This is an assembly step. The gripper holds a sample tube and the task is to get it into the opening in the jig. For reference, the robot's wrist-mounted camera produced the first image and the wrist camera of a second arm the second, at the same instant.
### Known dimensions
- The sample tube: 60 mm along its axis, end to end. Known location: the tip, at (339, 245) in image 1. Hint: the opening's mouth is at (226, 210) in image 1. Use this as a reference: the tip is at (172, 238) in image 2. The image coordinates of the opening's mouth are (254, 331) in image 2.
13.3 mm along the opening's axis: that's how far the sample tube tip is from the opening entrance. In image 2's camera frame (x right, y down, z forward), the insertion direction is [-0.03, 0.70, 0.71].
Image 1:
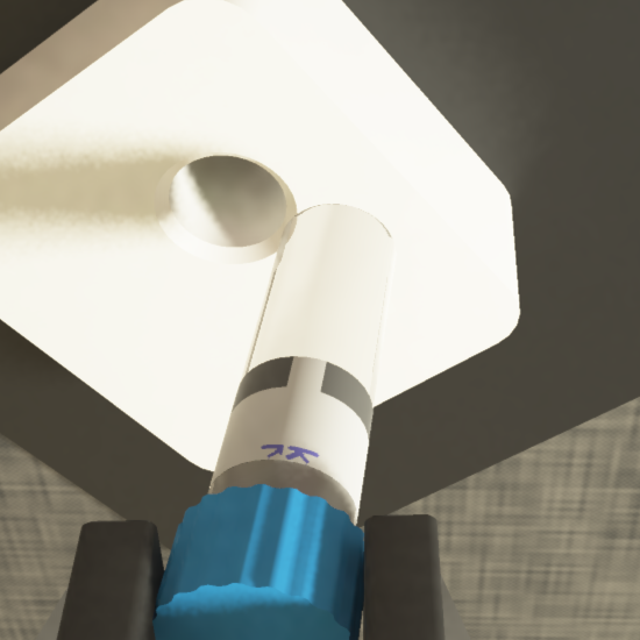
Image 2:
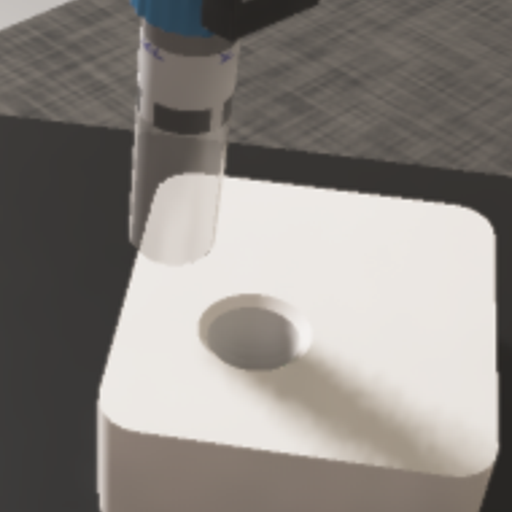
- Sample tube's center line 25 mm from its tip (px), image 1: (310, 377)
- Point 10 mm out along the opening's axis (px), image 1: (215, 254)
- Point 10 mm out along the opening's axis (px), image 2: (259, 289)
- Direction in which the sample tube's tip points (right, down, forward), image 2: [-0.06, 0.66, 0.75]
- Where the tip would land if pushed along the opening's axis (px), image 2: (169, 294)
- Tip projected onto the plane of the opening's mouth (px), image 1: (345, 186)
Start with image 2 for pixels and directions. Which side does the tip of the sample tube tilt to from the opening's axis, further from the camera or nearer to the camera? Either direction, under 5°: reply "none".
none
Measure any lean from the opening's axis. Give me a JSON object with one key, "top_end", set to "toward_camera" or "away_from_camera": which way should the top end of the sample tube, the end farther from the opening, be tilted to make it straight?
{"top_end": "away_from_camera"}
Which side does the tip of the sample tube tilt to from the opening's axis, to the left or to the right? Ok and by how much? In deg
2° left
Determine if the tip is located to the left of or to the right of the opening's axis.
Left
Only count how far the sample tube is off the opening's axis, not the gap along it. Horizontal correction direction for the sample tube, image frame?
right
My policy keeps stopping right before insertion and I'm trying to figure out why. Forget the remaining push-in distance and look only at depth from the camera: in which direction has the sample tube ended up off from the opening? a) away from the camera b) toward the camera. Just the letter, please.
a
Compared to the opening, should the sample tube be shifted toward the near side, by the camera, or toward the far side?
Toward the near side, 8.5 mm.
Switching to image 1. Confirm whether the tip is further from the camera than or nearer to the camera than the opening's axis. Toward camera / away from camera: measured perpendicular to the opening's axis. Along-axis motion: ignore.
Nearer
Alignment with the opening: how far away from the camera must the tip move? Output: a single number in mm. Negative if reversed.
8.2
